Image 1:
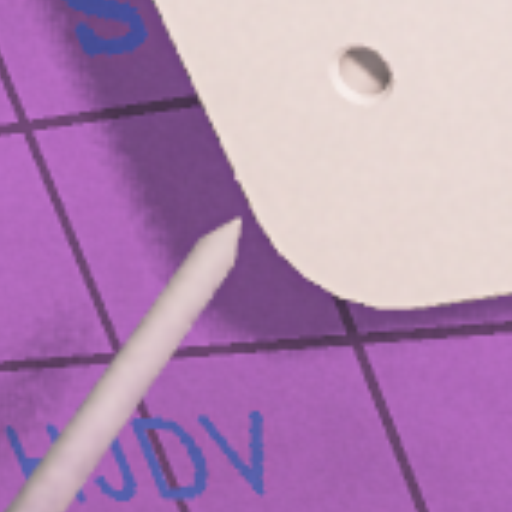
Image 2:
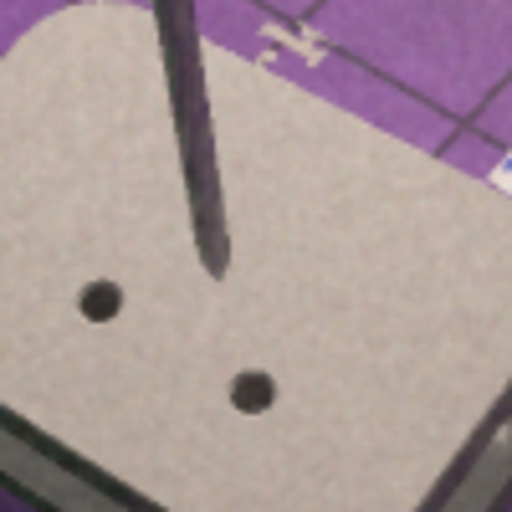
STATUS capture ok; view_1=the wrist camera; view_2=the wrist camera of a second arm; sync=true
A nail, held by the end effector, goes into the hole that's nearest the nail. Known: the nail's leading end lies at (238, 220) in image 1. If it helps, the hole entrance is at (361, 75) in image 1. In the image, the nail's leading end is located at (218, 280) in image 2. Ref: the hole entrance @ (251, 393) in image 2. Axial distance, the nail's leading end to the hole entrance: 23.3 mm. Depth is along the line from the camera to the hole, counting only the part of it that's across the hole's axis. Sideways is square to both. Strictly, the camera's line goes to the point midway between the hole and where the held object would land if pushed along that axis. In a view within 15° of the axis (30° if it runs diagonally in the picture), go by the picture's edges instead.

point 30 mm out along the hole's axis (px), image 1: (212, 263)
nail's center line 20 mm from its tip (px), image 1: (128, 378)
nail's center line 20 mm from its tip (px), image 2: (198, 157)
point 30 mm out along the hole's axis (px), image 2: (215, 231)
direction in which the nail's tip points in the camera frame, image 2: [0.04, 0.53, 0.84]
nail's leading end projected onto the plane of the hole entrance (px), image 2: (247, 401)
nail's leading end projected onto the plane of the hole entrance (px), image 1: (351, 78)
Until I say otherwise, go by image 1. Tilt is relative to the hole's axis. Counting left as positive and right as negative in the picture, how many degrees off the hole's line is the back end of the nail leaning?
-2°
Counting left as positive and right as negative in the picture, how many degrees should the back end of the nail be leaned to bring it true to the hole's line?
2°
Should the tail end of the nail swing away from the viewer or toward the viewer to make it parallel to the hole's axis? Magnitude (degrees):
1 degree toward
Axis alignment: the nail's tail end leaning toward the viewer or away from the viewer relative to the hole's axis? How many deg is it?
1 degree away
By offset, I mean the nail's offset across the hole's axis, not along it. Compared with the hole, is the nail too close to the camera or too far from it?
Too far
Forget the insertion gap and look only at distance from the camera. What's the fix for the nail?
Move it toward the camera.
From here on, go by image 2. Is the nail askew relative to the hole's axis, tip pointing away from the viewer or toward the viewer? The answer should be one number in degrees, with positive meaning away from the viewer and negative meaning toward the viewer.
2
